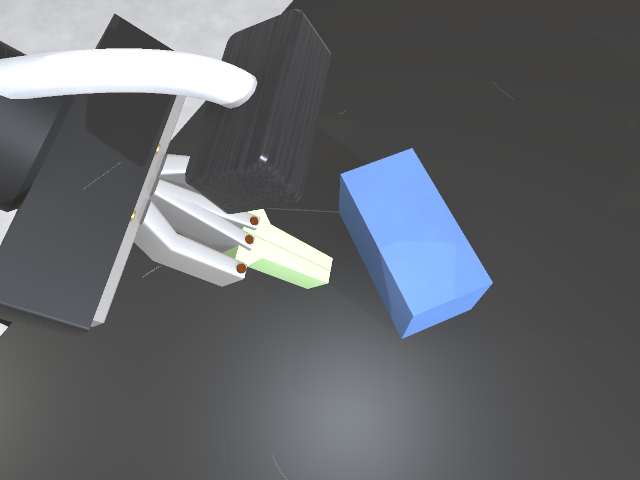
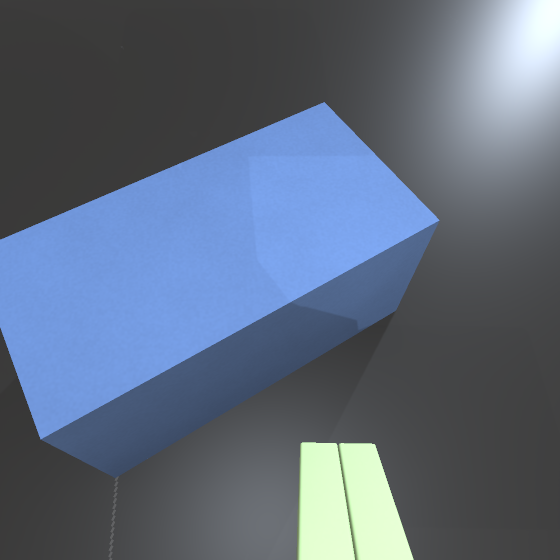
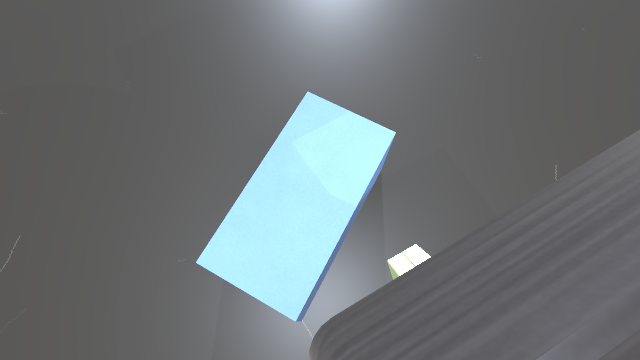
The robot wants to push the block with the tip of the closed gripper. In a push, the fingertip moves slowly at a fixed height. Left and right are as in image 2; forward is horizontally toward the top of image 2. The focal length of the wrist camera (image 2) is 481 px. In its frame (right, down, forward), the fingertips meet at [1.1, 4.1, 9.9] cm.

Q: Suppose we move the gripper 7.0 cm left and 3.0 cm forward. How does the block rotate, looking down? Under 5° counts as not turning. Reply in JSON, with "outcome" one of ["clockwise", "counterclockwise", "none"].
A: {"outcome": "clockwise"}
